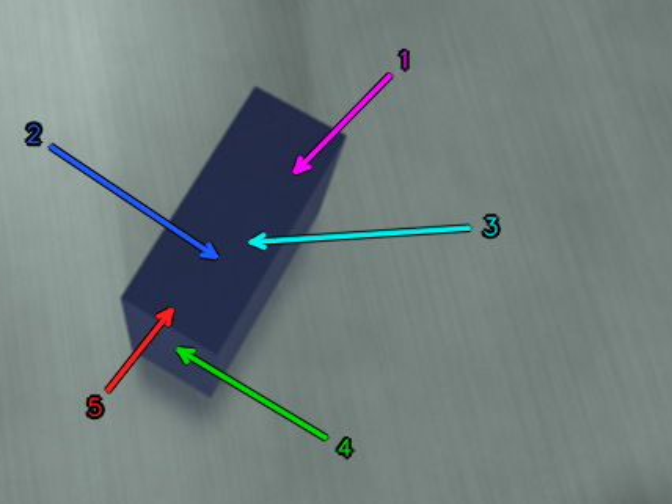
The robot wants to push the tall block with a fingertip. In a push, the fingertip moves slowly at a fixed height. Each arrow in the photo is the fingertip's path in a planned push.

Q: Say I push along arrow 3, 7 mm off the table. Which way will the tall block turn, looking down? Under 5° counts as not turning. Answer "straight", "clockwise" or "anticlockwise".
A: anticlockwise
